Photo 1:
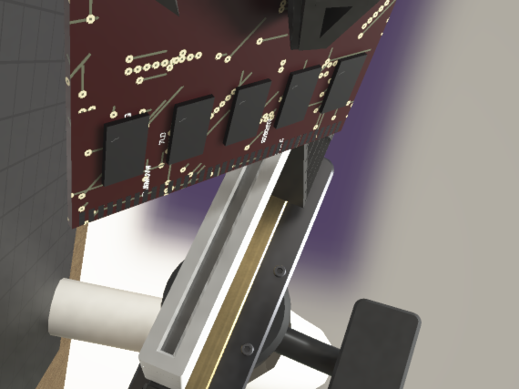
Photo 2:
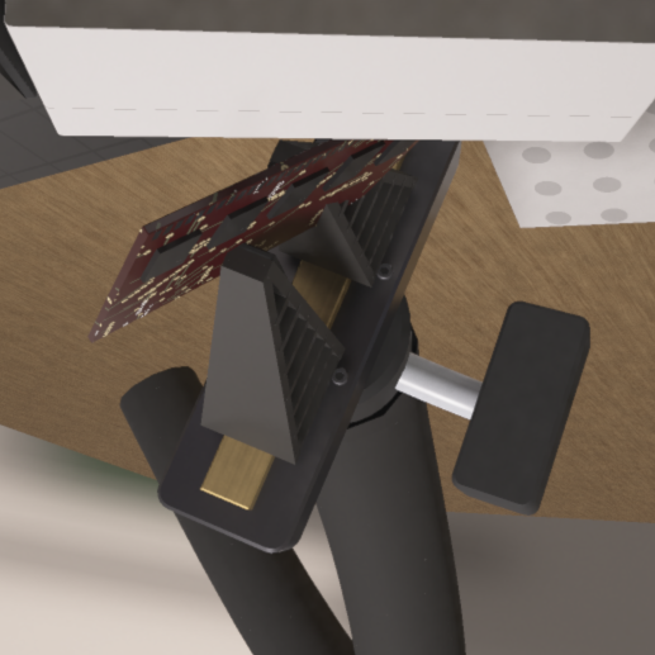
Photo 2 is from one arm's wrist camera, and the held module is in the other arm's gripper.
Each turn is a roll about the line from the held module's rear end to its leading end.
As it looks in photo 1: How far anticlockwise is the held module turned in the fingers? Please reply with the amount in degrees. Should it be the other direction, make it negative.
35
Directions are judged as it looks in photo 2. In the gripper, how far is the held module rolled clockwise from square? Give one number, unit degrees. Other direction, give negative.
35
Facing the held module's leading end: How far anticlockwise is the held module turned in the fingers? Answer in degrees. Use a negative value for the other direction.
-35
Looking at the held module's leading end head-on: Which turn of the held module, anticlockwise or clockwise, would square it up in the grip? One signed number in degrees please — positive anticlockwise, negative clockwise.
35
